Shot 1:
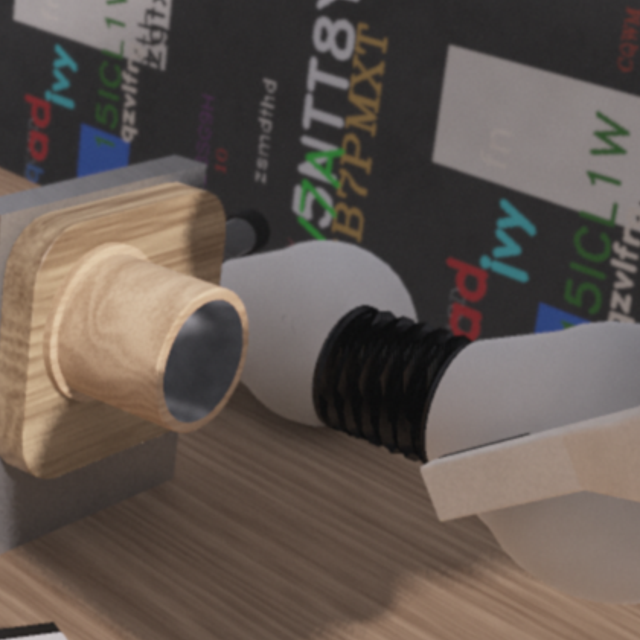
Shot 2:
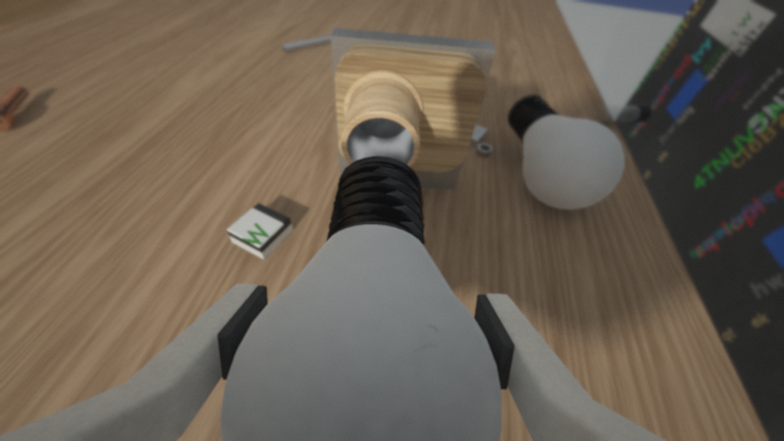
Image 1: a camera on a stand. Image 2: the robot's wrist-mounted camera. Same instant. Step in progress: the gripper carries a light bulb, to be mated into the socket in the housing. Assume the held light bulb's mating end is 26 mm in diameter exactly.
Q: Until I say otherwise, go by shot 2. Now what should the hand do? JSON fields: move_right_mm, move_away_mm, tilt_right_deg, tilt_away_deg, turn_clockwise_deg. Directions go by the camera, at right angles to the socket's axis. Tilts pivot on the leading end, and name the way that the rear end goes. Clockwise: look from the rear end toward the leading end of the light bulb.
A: {"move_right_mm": -0.9, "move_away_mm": 9.7, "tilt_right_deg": 0, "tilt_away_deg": 0, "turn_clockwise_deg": 0}
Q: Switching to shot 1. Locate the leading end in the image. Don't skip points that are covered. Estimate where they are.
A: [346, 365]
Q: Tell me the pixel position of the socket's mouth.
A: [204, 361]
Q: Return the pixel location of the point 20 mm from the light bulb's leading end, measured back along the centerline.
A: [435, 397]
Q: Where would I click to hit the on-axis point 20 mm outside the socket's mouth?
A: [282, 391]
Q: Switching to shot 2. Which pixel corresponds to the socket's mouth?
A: [380, 147]
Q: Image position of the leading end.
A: [380, 187]
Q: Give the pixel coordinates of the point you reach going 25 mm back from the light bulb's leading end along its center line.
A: [375, 254]
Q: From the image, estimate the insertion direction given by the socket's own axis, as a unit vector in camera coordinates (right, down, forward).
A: [0.02, -0.75, 0.66]
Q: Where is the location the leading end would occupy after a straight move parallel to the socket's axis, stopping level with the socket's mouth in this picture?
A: [384, 126]
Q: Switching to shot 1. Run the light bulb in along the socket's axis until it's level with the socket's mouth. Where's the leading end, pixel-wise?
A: [211, 316]
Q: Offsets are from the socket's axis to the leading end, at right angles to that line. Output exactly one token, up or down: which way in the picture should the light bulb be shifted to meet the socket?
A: down
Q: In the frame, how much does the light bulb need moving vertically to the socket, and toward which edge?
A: 9 mm, toward the bottom edge
